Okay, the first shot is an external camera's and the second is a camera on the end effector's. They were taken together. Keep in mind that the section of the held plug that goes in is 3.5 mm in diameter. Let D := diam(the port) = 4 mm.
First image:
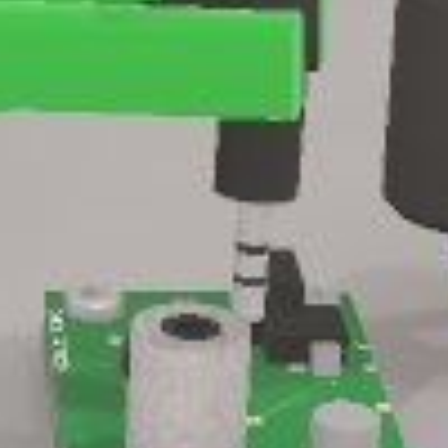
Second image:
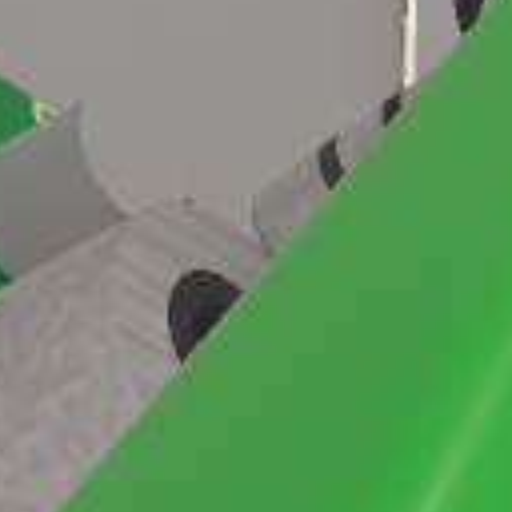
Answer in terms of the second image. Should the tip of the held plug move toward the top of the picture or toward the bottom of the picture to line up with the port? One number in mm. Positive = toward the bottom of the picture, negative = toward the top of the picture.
3.2
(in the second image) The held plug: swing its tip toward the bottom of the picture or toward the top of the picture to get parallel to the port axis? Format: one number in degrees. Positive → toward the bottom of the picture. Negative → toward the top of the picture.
-5
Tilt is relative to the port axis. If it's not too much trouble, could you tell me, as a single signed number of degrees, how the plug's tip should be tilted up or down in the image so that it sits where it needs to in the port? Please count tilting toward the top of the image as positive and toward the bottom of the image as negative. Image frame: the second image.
+5°
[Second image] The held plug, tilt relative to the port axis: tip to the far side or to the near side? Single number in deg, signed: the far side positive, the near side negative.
3
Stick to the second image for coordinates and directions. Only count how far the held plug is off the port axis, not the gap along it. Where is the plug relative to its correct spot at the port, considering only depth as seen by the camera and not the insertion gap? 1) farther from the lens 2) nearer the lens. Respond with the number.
1
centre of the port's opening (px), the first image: (191, 327)
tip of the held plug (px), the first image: (246, 319)
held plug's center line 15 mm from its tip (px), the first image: (256, 182)
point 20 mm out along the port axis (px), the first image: (200, 151)
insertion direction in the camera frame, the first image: [-0.01, 0.94, 0.35]
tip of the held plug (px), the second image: (274, 228)
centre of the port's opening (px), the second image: (224, 346)
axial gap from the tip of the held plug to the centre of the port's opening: 1.6 mm
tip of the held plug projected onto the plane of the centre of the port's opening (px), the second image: (244, 245)
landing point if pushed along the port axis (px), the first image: (245, 333)
